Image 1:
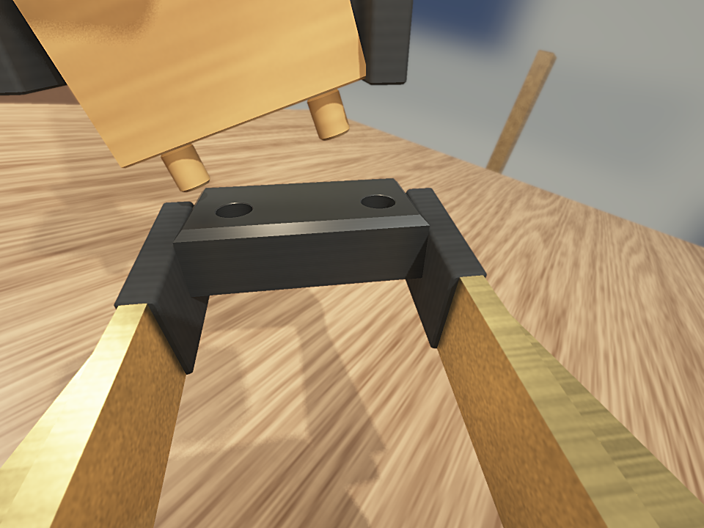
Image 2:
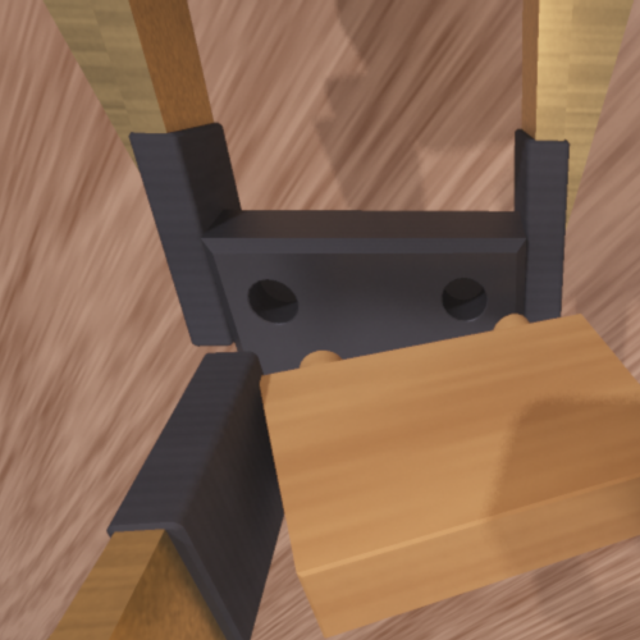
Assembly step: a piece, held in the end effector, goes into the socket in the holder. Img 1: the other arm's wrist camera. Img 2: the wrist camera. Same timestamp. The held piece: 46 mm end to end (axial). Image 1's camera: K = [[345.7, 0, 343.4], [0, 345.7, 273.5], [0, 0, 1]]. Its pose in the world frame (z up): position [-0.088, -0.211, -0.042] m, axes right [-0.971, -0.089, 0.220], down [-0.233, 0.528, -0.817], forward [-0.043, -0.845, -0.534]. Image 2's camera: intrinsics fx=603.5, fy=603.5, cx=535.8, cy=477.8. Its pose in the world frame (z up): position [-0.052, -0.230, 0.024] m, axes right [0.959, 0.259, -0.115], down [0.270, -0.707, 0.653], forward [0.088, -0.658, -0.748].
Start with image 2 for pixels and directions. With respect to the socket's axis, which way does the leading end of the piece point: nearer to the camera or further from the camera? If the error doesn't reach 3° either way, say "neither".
neither

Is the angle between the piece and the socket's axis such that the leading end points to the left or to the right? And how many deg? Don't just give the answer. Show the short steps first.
Leading end at (420, 347)
30 mm back along its center line: (478, 464)
If it were straight, that would be at (414, 457)
The difference has a component of 64.7 px to the right
At about 7.1 px/mm, that's 64.7 / 7.1 = 9.1 mm
Its rear end leans asin(9.1 / 30) = 18° that way, so its leading end points to the left
So: Left, 18°

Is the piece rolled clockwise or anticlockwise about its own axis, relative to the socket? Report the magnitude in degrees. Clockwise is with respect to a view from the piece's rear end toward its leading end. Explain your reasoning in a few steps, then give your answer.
Across its leading end, its midline runs from (300, 371) to (527, 326)
Matched to the socket, that would run from (299, 369) to (527, 328)
So it's rolled about 1° anticlockwise
So: Anticlockwise, 1°

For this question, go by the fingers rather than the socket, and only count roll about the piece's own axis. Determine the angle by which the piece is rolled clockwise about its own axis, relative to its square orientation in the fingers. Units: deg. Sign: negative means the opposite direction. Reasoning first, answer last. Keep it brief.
Across its leading end, its midline runs from (300, 371) to (527, 326)
Square in the fingers, that would run from (300, 372) to (527, 325)
So it's rolled about 1° clockwise
So: 1

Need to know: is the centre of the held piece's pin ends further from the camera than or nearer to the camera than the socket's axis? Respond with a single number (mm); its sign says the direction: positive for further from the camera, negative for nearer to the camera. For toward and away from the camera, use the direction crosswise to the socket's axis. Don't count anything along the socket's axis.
2.3

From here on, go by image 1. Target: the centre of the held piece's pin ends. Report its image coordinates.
(265, 161)

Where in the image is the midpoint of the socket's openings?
(307, 205)

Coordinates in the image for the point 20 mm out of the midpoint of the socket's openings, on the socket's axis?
(300, 112)

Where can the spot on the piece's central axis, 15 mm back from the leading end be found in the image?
(234, 90)

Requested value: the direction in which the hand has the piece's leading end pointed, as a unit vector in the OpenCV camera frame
[0.31, 0.82, 0.49]

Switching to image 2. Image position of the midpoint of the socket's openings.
(370, 301)

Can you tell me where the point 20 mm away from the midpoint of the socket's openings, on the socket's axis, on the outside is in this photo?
(359, 359)

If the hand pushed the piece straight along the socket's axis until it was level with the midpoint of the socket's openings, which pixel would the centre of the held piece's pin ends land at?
(421, 322)

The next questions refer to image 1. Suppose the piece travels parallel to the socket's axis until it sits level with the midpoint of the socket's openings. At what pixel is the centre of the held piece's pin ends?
(270, 200)

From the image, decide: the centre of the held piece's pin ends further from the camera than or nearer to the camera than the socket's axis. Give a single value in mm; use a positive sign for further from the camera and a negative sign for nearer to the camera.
4.6
